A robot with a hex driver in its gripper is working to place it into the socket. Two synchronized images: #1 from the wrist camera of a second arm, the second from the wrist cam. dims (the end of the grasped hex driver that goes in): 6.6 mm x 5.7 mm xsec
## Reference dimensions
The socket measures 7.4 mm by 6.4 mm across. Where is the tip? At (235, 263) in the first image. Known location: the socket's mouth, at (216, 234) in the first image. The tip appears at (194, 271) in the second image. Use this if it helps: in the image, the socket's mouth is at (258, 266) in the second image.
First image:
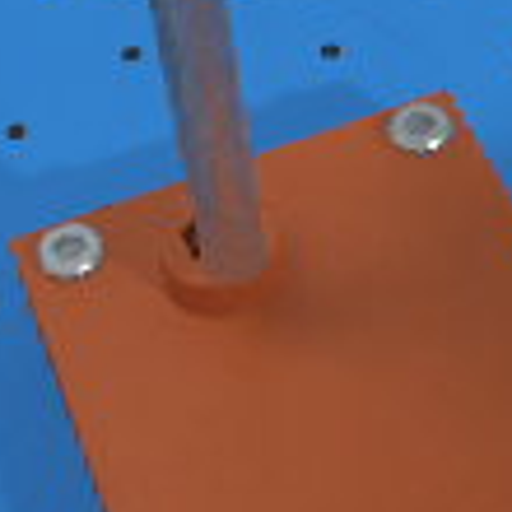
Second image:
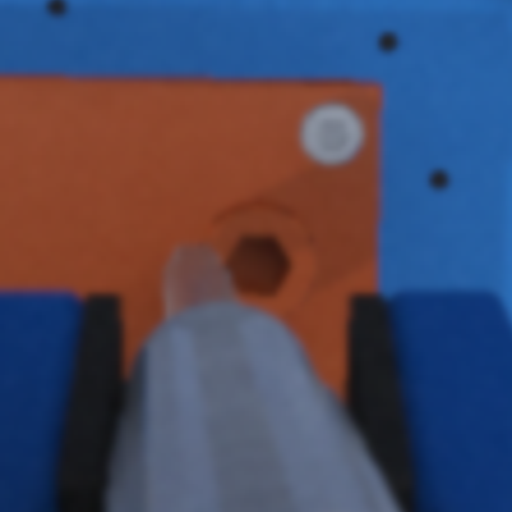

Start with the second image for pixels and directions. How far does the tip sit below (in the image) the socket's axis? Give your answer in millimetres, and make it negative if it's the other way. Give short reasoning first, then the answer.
Tip at (194, 271), socket at (258, 266)
Gap along the axis ≈ 3.2 mm
Pushed straight in, it lands at (195, 265)
Its miss has a component of 0.4 px toward the top of the picture
Scale that way ≈ 9.36 px/mm
Offset = 0.4 / 9.36 = 0.0 mm
Answer: 0.0
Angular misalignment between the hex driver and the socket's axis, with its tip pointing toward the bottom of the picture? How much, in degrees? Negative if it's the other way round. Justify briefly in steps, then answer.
Tip at (194, 271)
50 mm back along its center line: (221, 396)
If it were straight, that would be at (174, 396)
The difference has a component of 0.1 px toward the bottom of the picture
At about 14.11 px/mm, that's 0.1 / 14.11 = 0.0 mm
Its rear end leans asin(0.0 / 50) = 0° that way
Answer: 0
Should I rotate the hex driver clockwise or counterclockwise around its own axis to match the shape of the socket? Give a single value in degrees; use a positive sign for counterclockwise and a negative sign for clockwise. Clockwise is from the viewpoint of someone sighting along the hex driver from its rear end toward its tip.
-1
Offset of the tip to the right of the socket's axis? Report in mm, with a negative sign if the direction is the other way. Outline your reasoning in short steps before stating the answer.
Tip at (194, 271), socket at (258, 266)
Gap along the axis ≈ 3.2 mm
Pushed straight in, it lands at (195, 265)
Its miss has a component of 63.2 px left
Scale that way ≈ 9.51 px/mm
Offset = 63.2 / 9.51 = 6.6 mm
Answer: -6.6
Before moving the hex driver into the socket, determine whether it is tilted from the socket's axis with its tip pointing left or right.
left
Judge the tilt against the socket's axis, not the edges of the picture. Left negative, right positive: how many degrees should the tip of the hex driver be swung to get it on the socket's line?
4°
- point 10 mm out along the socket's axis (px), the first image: (205, 173)
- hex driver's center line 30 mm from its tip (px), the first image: (195, 46)
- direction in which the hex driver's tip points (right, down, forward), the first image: [0.02, 0.74, 0.67]
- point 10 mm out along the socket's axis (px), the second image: (260, 283)
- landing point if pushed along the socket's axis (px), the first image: (238, 282)
